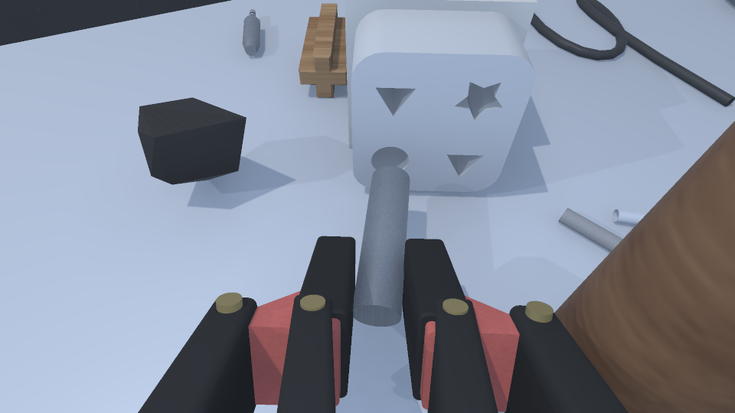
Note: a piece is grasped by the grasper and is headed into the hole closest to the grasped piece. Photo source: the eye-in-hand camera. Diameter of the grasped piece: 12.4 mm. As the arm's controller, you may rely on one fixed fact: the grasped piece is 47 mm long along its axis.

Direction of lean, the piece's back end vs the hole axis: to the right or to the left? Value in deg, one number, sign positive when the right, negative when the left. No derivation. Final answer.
-5.1
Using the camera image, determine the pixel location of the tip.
(390, 179)
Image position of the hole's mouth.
(390, 160)
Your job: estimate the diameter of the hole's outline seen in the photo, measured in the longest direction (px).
38
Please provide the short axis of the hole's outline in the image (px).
27
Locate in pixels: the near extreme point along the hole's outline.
(389, 146)
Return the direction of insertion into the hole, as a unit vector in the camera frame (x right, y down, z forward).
[0.02, -0.77, 0.64]
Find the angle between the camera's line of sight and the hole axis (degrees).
43.9
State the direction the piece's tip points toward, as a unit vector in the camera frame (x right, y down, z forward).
[0.11, -0.77, 0.63]
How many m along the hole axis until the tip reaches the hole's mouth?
0.0087 m
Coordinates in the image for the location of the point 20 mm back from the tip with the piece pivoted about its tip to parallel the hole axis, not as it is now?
(391, 229)
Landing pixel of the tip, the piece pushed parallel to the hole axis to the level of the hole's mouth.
(390, 160)
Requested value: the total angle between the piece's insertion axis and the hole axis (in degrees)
5.1
